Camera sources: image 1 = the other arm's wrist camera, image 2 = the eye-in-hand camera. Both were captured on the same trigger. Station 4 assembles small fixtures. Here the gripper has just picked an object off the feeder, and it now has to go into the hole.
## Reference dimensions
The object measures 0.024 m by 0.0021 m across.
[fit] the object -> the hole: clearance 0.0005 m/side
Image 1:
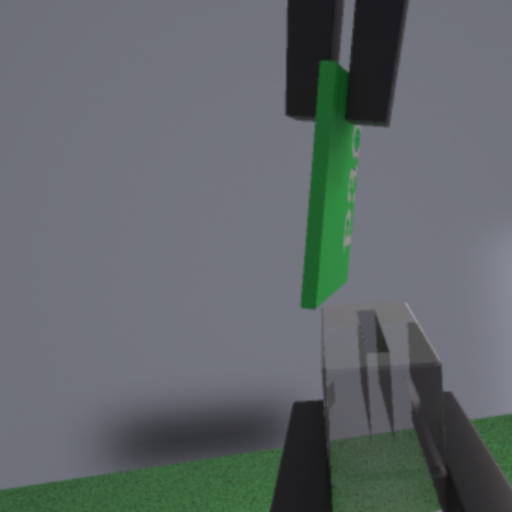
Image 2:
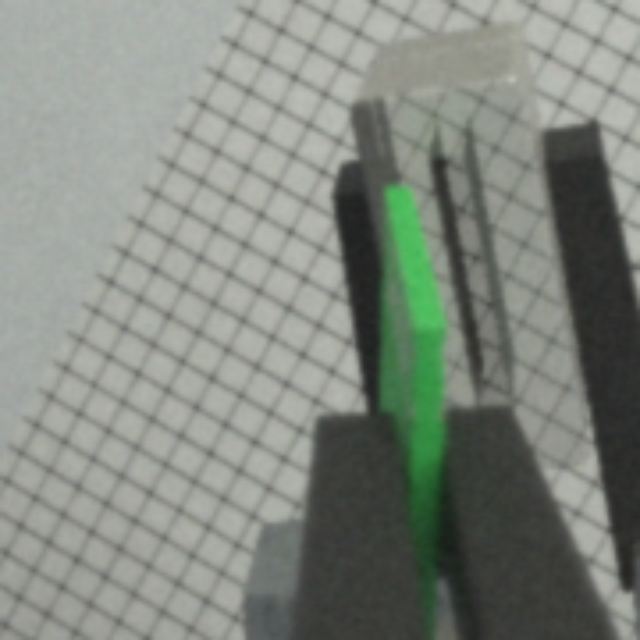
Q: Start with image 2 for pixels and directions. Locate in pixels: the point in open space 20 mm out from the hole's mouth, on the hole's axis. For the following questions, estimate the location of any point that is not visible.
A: (460, 387)
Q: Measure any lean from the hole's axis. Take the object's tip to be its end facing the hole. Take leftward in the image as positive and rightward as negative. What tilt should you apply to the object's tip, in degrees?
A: -8°
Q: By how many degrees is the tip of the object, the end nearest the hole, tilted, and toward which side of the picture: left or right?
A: 8° to the left
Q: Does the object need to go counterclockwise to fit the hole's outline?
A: Yes
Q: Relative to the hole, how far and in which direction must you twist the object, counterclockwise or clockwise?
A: Twist it 12° counterclockwise.
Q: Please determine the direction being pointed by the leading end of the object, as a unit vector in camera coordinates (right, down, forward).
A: [-0.02, -0.23, 0.97]
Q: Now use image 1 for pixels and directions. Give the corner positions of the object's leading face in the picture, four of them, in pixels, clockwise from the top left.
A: (300, 308), (334, 281), (347, 282), (315, 310)
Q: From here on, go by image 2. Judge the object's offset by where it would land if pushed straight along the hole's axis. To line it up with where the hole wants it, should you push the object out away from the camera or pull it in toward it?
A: Pull in
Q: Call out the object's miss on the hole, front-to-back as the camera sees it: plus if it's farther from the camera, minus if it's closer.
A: +2 mm
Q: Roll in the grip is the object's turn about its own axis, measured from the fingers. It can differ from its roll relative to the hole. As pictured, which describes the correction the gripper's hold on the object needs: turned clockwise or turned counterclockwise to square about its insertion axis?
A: It needs to be turned counterclockwise.
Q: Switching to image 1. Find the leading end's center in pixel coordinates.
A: (326, 294)
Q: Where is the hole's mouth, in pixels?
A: (371, 328)
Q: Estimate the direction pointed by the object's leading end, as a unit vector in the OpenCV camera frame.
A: [-0.08, 0.98, 0.16]
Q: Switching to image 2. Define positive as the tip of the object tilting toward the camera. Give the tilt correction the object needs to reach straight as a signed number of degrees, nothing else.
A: 3
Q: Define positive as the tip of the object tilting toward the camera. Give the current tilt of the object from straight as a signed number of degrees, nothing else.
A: -3
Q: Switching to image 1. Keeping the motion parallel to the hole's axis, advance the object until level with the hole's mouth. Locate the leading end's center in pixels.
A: (328, 331)
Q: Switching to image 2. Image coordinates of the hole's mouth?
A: (471, 289)
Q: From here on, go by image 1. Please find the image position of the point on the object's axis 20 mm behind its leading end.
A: (337, 159)
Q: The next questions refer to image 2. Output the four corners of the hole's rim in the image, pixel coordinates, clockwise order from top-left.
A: (427, 158), (463, 152), (512, 414), (478, 419)
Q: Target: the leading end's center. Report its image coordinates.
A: (394, 321)
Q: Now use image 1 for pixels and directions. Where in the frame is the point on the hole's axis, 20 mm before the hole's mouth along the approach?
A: (363, 196)
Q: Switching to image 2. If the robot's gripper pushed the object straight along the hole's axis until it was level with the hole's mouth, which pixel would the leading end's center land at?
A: (399, 295)
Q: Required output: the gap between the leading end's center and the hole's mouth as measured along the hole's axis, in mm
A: 6 mm
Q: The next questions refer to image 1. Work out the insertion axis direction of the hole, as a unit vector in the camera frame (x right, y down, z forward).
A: [0.07, 0.98, 0.17]
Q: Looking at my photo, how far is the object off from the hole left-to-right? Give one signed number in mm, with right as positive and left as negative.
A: -6 mm
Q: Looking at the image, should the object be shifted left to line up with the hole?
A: No
